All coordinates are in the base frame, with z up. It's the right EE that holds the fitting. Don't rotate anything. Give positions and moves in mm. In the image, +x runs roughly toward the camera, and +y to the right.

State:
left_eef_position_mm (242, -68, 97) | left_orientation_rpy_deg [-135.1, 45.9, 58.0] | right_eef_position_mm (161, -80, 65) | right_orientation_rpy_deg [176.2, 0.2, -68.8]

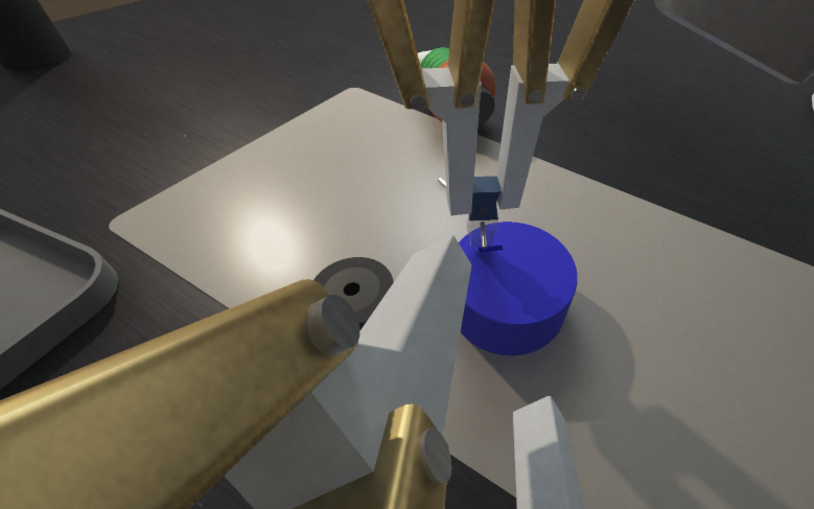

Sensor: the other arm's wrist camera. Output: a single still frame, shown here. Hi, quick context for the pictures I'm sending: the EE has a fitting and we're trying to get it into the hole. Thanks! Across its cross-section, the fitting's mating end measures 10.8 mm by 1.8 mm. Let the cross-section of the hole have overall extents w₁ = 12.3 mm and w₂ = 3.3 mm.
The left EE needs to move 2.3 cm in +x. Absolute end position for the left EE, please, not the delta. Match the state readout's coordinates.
(265, -68, 97)

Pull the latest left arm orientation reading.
[-135.1, 45.9, 58.0]
